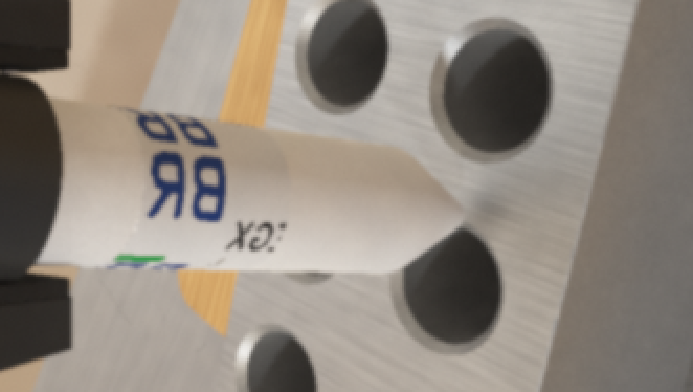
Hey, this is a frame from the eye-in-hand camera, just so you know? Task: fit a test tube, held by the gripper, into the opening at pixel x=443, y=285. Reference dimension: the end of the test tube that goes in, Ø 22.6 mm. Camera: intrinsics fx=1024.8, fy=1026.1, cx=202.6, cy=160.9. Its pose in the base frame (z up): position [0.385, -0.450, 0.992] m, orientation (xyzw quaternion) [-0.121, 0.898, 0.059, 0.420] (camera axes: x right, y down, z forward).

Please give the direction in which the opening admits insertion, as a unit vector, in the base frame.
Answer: [0.00, 0.00, -1.00]
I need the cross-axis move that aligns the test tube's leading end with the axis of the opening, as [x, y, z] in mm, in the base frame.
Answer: [1.3, 15.1, 0.0]
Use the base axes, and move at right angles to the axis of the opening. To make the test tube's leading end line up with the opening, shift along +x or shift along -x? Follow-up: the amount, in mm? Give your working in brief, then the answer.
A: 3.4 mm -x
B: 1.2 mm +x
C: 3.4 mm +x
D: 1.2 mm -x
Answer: Move down in the image ≈ 13.2 mm, along [-0.41, 0.91, 0.00]
Move farther from the camera ≈ 7.3 mm, along [0.91, 0.41, 0.00]
x: 13.2 × -0.41 + 7.3 × 0.91 = 1.2 mm
Answer: B
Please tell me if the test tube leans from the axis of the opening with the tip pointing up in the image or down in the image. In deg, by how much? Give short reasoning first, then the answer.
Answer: Tip at [451, 214]
50 mm back along its center line: [257, 198]
If it were straight, that would be at [258, 227]
The difference has a component of 27.9 px up in the image
At about 6.33 px/mm, that's 27.9 / 6.33 = 4.4 mm
Its rear end leans asin(4.4 / 50) = 5° that way, so its tip points down in the image
Answer: 5 degrees down
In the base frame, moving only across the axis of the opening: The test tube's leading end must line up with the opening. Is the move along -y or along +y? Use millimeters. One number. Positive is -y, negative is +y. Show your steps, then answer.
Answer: Move down in the image ≈ 13.2 mm, along [-0.41, 0.91, 0.00]
Move farther from the camera ≈ 7.3 mm, along [0.91, 0.41, 0.00]
y: 13.2 × 0.91 + 7.3 × 0.41 = 15.0 mm
Answer: -15.0
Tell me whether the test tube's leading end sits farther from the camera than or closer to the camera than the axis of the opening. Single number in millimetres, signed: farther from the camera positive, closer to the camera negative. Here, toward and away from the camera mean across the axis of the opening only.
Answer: -7.3
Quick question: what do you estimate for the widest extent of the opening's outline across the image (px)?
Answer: 121
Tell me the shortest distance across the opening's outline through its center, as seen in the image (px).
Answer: 96
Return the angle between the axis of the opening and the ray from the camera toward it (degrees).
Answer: 38
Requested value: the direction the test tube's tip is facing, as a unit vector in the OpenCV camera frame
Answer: [0.77, 0.08, 0.63]
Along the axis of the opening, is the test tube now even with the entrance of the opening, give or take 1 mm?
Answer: no
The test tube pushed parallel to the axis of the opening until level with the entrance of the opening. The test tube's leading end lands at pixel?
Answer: [465, 213]
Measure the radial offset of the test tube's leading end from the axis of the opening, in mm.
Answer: 15.1
